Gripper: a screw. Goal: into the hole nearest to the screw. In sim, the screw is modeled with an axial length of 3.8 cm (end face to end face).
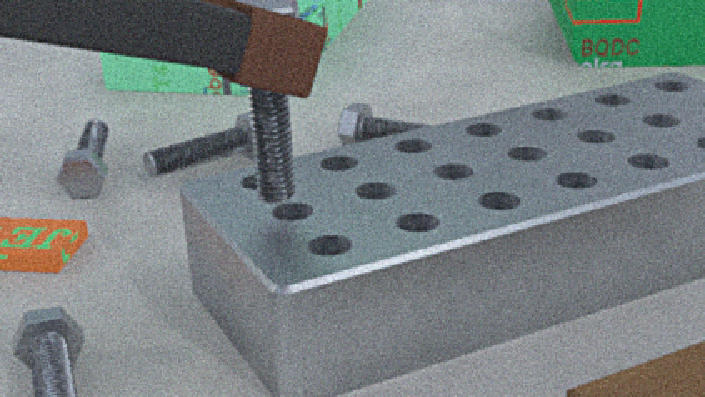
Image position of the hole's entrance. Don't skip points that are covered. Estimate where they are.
[292, 211]

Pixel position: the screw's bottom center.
[276, 196]

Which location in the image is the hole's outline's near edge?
[293, 220]

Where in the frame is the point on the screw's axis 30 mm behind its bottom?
[265, 48]

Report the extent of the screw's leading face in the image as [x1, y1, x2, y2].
[257, 188, 295, 204]

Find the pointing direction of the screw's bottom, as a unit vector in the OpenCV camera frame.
[0.05, 0.85, 0.53]

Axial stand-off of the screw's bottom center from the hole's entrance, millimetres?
4 mm

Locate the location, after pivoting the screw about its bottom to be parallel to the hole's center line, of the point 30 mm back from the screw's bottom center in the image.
[265, 48]

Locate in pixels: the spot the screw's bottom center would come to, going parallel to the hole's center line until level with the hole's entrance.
[277, 216]

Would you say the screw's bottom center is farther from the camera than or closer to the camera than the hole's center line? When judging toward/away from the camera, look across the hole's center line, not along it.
Closer

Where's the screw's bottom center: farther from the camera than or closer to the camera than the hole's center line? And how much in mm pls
Closer, 2 mm

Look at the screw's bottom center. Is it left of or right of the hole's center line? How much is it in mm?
Left, 3 mm

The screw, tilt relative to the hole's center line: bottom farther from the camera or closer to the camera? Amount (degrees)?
0°
